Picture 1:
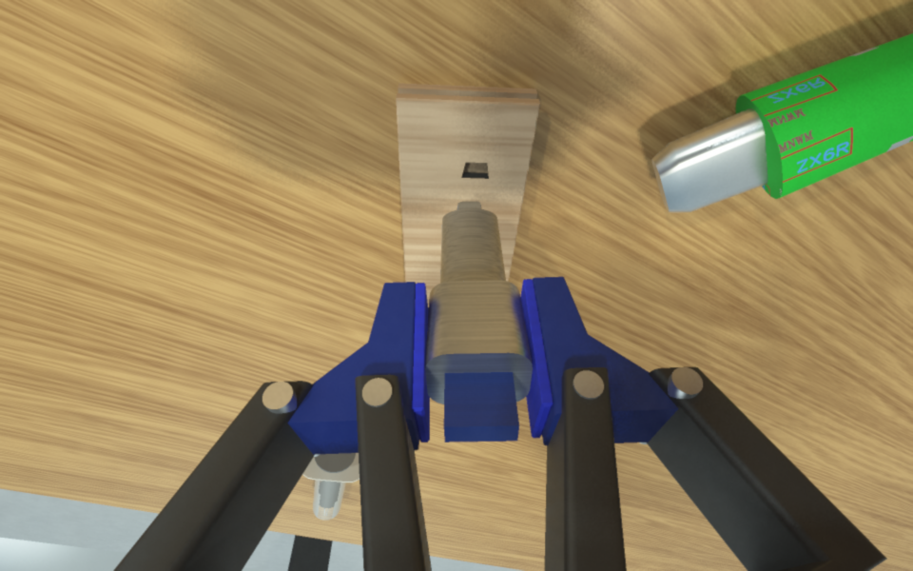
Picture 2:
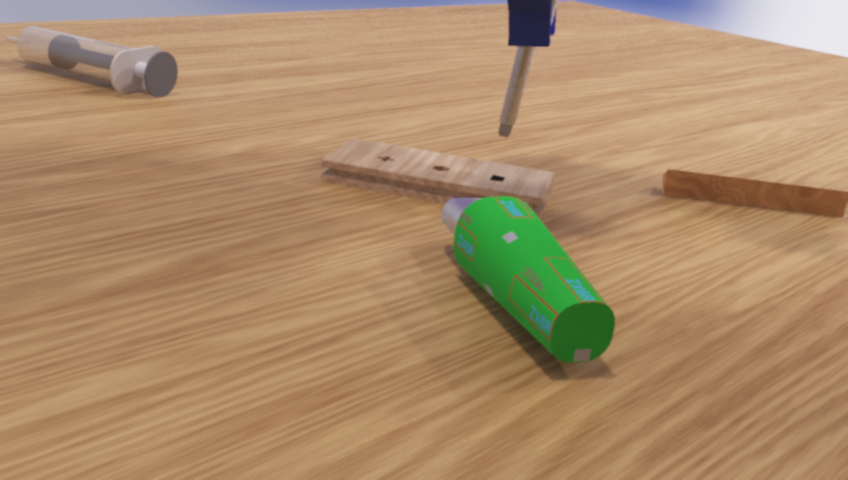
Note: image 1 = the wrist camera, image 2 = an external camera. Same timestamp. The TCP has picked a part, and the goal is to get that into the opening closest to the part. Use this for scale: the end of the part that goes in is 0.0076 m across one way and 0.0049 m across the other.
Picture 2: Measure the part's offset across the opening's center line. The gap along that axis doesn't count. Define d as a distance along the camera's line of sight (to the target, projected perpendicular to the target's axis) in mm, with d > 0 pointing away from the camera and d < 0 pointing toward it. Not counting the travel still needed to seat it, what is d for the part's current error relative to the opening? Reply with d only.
2.4

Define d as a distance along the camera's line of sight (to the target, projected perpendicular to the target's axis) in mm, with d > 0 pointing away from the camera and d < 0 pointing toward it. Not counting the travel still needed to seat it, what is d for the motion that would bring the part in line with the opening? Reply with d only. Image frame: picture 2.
-2.4

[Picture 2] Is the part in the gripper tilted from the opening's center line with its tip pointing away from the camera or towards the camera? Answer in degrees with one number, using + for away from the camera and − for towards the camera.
0.7
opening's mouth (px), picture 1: (475, 170)
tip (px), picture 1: (469, 207)
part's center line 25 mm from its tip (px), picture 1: (472, 263)
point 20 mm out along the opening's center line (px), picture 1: (478, 212)
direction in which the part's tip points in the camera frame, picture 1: [-0.01, -0.64, 0.77]
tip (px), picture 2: (504, 135)
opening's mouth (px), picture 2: (497, 178)
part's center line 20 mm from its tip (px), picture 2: (516, 87)
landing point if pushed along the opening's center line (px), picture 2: (498, 176)
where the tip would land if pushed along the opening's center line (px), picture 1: (467, 170)

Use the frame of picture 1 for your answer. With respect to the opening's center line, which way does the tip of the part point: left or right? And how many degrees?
0.5° left

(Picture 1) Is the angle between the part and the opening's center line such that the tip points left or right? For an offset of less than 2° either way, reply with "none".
none
